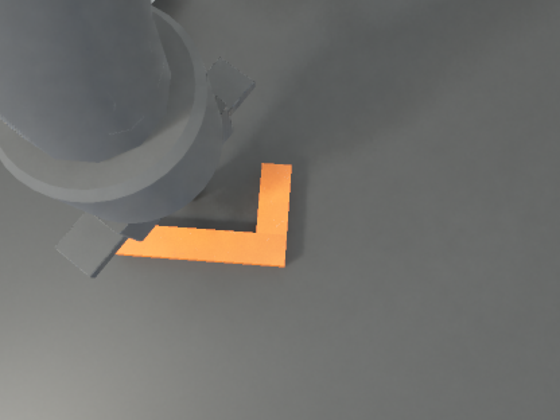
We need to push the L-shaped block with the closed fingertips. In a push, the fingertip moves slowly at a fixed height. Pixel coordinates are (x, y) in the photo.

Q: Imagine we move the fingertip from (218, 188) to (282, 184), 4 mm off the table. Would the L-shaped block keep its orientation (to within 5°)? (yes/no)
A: no
